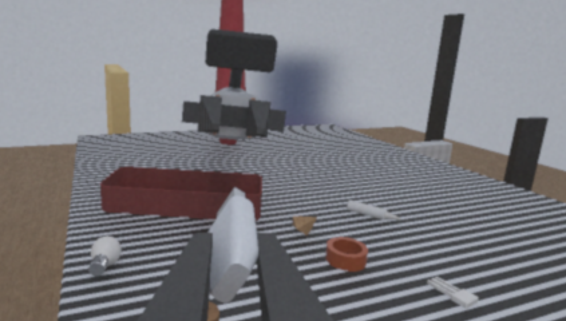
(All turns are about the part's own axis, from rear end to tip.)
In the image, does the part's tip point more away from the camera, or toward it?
away
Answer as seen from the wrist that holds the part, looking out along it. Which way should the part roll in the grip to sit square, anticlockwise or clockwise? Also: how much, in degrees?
32° anticlockwise
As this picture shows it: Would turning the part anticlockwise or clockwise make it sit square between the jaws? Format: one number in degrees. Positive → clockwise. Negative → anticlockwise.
-32
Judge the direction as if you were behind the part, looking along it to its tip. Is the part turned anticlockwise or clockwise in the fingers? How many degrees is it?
32° clockwise
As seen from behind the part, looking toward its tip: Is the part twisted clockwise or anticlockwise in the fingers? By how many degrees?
32° clockwise
